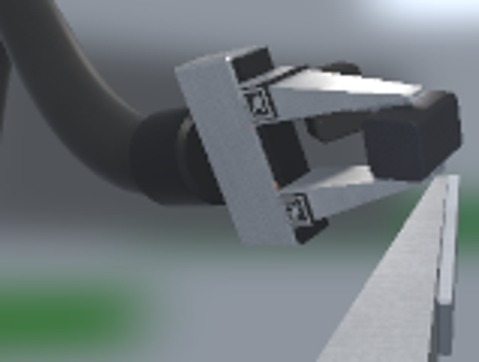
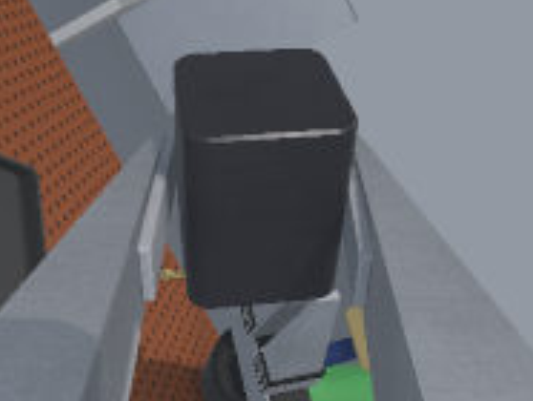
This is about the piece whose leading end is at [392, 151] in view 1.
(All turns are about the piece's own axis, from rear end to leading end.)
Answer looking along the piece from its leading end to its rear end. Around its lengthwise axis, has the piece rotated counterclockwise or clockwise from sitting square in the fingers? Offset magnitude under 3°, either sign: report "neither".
clockwise
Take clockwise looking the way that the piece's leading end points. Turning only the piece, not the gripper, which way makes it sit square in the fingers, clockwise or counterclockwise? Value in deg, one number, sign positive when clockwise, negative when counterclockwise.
10
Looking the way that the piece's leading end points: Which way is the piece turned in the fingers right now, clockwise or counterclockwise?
counterclockwise
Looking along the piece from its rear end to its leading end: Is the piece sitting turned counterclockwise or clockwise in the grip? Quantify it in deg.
10° counterclockwise
